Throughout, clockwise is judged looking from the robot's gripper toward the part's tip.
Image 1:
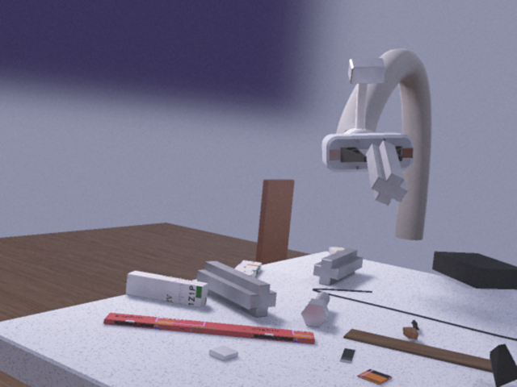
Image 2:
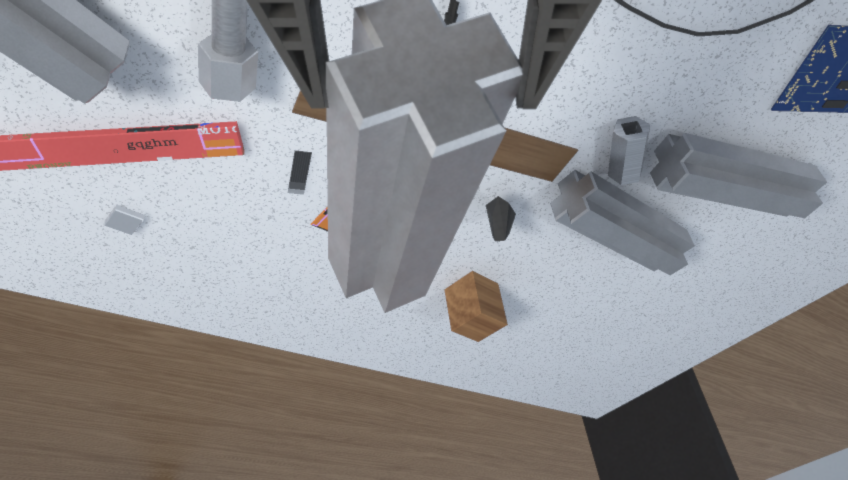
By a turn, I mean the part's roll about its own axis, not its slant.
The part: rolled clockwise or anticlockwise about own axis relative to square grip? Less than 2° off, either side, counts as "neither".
Anticlockwise
